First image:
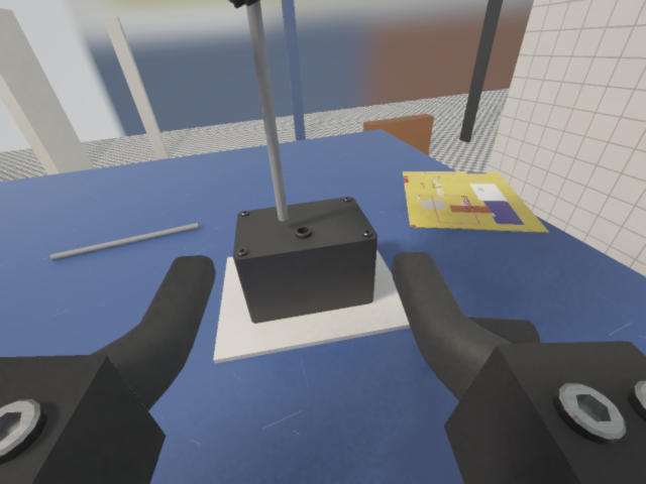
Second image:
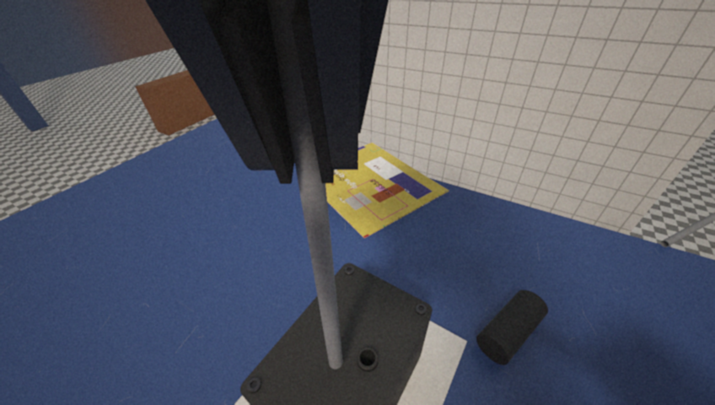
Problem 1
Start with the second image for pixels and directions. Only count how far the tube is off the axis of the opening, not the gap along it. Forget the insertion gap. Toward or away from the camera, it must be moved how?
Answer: Away from the camera

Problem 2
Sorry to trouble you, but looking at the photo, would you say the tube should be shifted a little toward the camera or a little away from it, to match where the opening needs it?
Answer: away

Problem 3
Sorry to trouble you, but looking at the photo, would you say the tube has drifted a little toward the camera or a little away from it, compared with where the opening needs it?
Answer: toward

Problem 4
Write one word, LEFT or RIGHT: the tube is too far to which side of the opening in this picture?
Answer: LEFT

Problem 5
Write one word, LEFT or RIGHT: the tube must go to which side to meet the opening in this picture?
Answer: RIGHT

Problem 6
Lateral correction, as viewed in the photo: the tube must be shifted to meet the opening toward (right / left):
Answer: Right
